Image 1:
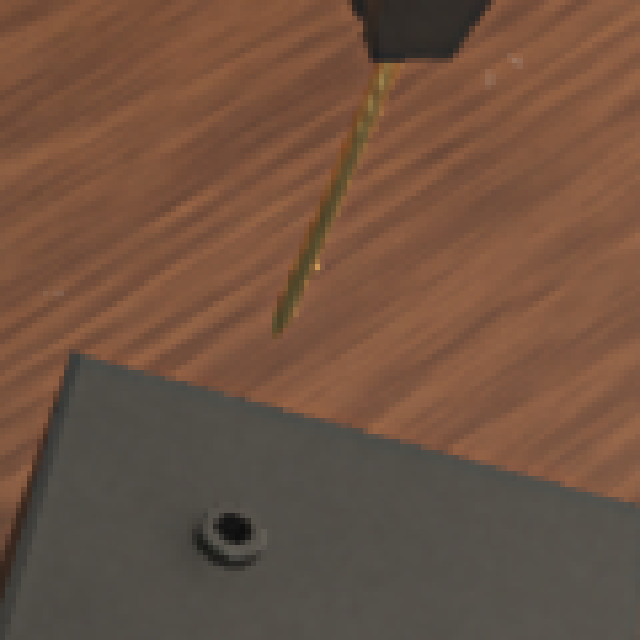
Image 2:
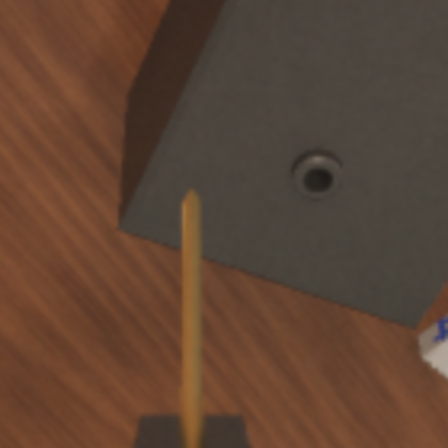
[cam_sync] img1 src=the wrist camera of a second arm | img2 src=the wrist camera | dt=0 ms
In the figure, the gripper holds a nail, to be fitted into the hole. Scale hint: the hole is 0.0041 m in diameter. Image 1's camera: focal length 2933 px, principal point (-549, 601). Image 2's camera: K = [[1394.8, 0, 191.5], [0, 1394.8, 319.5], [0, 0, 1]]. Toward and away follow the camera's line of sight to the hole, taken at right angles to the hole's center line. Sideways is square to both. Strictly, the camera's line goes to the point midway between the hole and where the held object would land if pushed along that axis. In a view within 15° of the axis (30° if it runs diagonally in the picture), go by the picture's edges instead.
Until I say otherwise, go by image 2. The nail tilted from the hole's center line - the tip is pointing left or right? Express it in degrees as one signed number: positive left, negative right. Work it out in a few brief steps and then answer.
Tip at (191, 189)
30 mm back along its center line: (191, 339)
If it were straight, that would be at (191, 339)
The difference has a component of 0.0 px left
At about 8.91 px/mm, that's 0.0 / 8.91 = 0.0 mm
Its tail end leans asin(0.0 / 30) = 0° that way
Answer: 0

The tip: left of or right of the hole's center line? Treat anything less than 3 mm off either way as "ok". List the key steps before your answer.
Tip at (191, 189), hole at (318, 180)
Gap along the axis ≈ 10.5 mm
Pushed straight in, it lands at (191, 145)
Its miss has a component of 123.8 px left
Scale that way ≈ 7.38 px/mm
Offset = 123.8 / 7.38 = 16.8 mm
Answer: Left

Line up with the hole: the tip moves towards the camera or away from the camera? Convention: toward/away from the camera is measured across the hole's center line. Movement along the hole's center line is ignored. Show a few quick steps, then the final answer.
Image 2: tip at (191, 189), hole at (318, 180)
Image 1: tip at (273, 337), hole at (233, 528)
Let g be the gap along the axis, d the offset away from image 2's camera, and s the offset to the right in image 2
s ≈ -16.8 mm
In image 2 it looks -1.0 mm out along the axis: 0.56 g + 0.83 d + 0.06 s = -1.0
In image 1 it looks 20.3 mm out along the axis: 0.65 g - 0.45 d - 0.61 s = 20.3
Solving: g = 10.5 mm, d = -7.1 mm
Answer: Away

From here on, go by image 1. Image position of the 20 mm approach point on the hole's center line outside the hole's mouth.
(286, 408)

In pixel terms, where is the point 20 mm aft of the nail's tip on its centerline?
(328, 207)

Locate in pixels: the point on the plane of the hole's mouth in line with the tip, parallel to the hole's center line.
(247, 400)

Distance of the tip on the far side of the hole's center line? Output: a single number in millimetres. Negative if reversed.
17.8

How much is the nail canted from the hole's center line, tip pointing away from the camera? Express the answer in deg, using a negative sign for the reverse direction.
0
